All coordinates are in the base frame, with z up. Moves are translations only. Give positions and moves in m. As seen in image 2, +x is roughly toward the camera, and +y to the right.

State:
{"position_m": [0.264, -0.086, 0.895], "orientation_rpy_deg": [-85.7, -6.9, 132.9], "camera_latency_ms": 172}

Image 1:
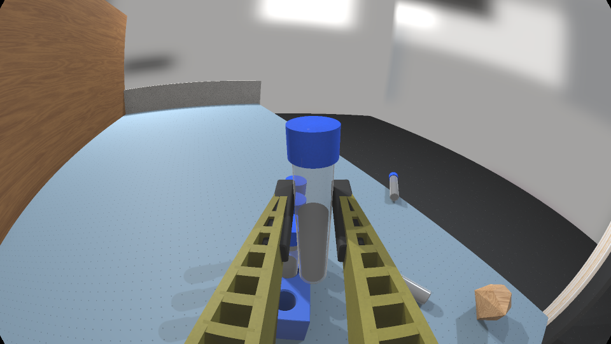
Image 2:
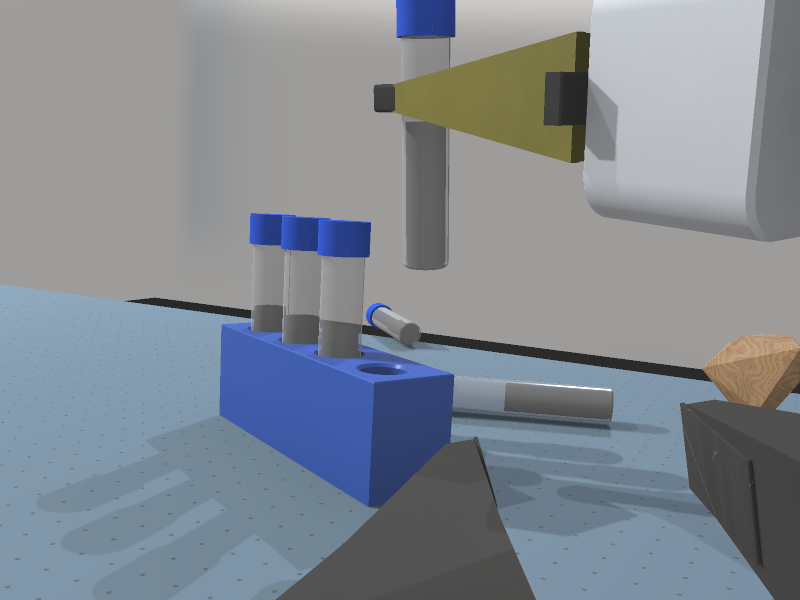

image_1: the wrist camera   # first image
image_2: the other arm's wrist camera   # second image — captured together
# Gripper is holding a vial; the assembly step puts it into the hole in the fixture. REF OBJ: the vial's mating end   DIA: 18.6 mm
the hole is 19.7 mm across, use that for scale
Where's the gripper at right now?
[0.264, -0.086, 0.895]

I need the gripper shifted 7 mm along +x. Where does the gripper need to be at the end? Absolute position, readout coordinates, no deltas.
[0.271, -0.086, 0.895]
